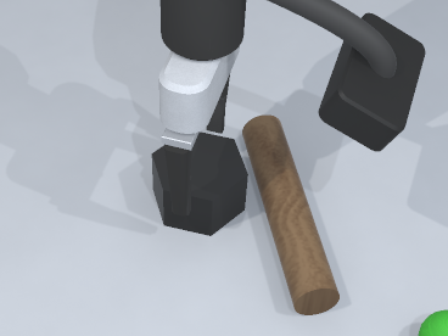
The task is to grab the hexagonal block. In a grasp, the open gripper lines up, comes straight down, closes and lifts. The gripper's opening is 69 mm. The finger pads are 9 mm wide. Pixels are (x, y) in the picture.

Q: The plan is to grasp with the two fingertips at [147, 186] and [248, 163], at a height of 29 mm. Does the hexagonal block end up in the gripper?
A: Yes
